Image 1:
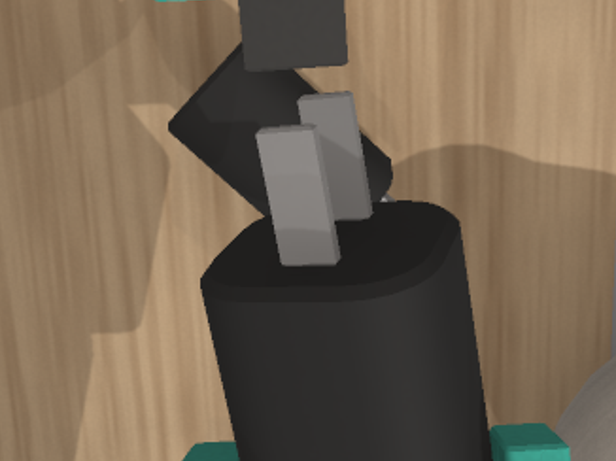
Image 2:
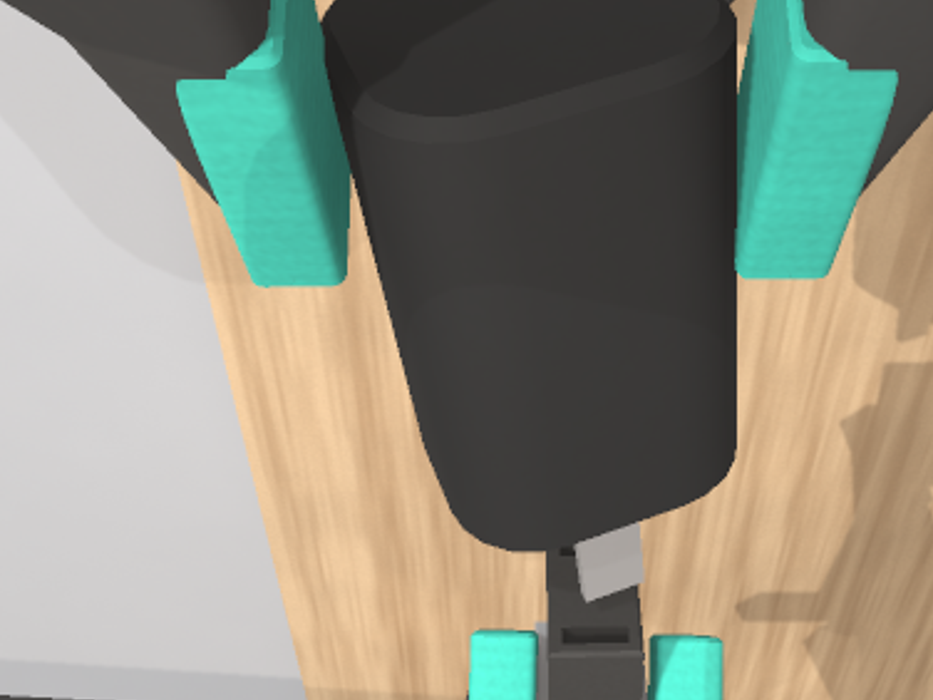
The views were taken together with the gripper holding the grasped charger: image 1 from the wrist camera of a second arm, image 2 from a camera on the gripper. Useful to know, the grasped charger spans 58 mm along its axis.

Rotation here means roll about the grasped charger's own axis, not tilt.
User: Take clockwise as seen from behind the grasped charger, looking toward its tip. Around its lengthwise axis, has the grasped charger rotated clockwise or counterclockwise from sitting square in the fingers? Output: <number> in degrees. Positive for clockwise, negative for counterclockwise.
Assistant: -19
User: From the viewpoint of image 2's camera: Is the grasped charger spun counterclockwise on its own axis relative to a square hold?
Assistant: Yes
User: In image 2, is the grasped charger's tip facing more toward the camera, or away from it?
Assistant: Away
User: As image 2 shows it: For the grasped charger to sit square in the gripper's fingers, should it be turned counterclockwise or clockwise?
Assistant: Clockwise
